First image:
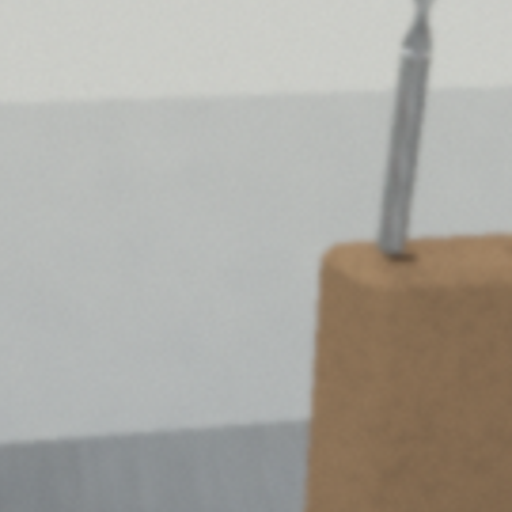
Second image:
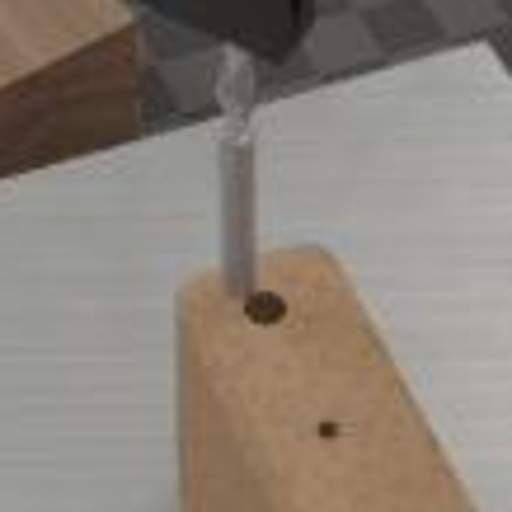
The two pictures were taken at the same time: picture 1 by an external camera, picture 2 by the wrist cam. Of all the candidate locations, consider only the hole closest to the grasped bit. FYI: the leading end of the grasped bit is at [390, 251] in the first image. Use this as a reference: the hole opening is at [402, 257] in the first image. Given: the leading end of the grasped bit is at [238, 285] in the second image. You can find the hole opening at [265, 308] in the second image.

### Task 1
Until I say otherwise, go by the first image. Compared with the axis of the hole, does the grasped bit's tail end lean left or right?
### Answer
Right

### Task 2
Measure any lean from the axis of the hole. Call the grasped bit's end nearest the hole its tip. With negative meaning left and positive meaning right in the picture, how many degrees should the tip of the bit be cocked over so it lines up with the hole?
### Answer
3°

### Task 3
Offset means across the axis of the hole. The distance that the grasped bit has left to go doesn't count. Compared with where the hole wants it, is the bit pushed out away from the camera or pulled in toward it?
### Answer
Pulled in

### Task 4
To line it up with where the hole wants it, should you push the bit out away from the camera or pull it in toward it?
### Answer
Push out
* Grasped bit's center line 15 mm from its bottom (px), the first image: [406, 127]
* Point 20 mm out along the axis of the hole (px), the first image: [413, 90]
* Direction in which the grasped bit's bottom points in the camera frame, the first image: [-0.16, 0.95, 0.26]
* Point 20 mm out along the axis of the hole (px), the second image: [272, 171]
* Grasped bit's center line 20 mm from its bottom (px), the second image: [236, 157]
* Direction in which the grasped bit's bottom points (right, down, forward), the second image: [0.02, 0.64, 0.77]
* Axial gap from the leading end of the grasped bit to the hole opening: 1.4 mm
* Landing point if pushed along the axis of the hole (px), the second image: [238, 294]
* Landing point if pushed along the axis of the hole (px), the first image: [389, 262]

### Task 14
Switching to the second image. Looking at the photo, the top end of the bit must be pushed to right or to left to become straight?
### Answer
right

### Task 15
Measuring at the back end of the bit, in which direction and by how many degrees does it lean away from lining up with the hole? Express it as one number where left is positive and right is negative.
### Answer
+2°
